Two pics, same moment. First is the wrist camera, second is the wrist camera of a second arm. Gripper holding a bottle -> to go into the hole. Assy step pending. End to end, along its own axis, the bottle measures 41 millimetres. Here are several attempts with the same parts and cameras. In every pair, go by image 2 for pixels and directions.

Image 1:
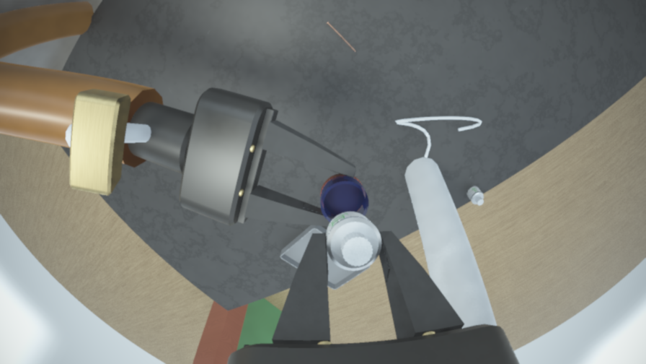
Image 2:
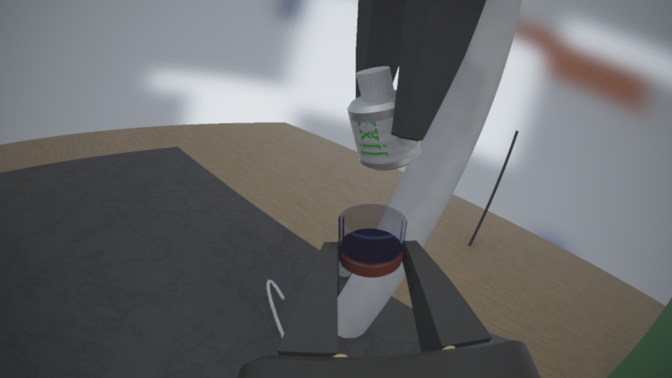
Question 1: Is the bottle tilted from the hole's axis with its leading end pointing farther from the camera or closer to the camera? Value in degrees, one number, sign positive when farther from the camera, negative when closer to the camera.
+7.8
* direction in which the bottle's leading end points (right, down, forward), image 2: [0.25, 0.84, 0.48]

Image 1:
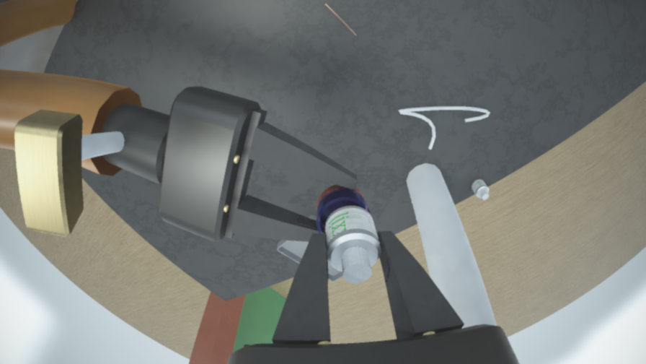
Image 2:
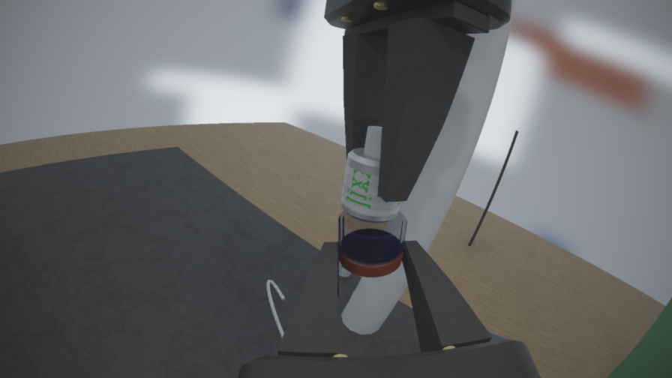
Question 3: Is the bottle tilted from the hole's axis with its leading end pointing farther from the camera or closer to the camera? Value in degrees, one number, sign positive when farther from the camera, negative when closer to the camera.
-4.2
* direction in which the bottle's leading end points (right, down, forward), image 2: [-0.13, 0.93, 0.36]

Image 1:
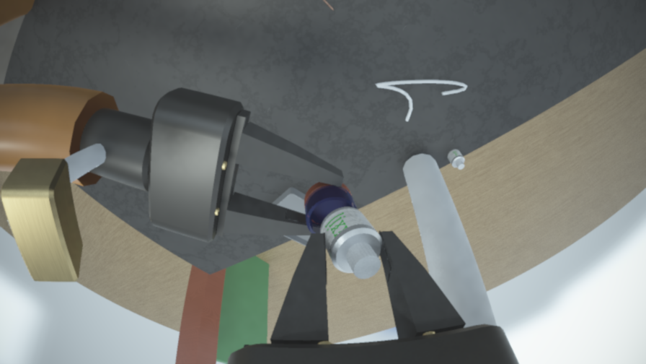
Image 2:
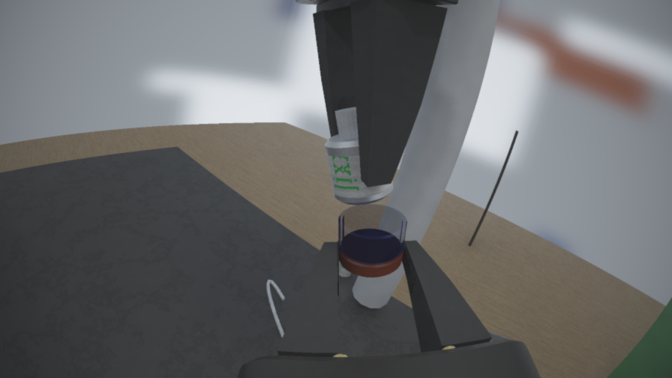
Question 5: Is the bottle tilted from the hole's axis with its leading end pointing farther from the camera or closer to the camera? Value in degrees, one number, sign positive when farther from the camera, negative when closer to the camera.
-2.9
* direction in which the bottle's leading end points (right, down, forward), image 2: [0.17, 0.92, 0.34]

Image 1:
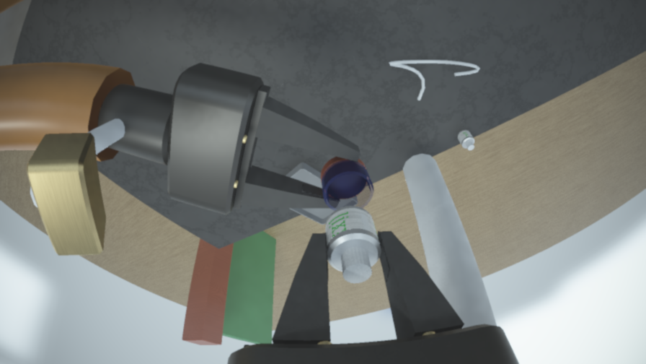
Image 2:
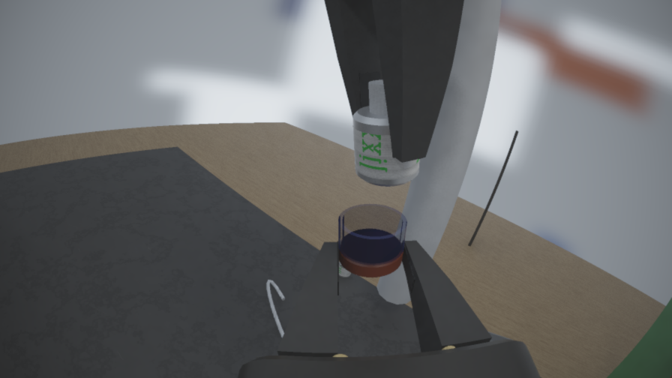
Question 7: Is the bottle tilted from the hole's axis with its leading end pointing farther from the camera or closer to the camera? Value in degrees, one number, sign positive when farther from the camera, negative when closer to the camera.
+5.5
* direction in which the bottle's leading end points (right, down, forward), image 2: [0.07, 0.87, 0.49]

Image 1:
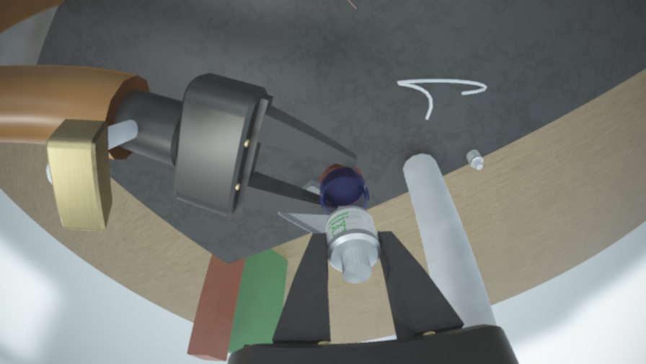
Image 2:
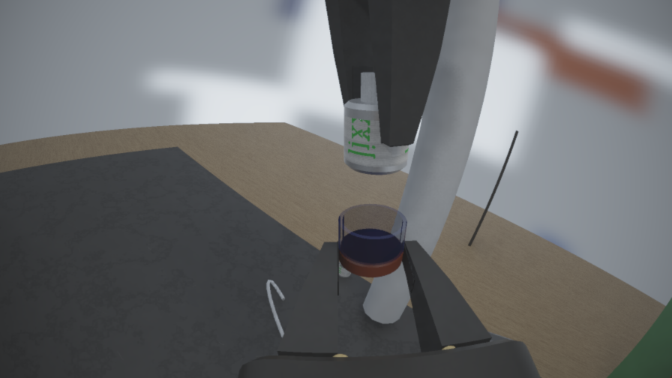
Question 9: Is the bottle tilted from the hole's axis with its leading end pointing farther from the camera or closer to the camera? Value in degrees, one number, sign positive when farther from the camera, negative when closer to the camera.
0.0
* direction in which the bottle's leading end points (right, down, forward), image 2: [0.01, 0.91, 0.41]

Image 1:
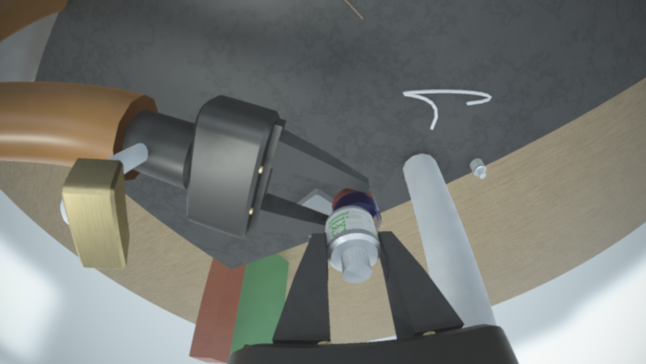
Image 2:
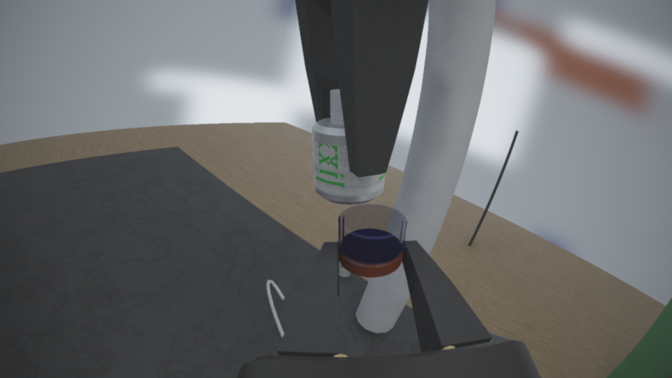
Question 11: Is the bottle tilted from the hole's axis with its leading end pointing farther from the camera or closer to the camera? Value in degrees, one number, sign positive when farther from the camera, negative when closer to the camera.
0.0
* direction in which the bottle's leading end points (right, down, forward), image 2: [0.01, 0.91, 0.41]
